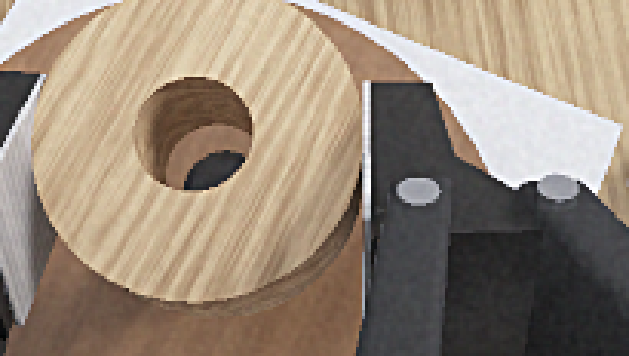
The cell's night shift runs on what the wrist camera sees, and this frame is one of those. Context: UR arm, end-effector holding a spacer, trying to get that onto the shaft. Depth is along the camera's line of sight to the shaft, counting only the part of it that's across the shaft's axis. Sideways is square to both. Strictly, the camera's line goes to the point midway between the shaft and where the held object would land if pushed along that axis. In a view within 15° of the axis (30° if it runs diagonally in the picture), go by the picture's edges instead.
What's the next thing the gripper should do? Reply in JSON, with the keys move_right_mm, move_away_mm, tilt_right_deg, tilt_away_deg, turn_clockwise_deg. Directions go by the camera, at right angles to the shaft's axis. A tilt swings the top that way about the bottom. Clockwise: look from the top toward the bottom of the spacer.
{"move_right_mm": -0.4, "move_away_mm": 0.3, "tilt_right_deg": 0, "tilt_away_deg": 0, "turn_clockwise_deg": 0}
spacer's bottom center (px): (216, 174)
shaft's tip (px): (223, 188)
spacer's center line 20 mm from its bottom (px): (194, 135)
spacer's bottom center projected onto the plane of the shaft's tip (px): (226, 188)
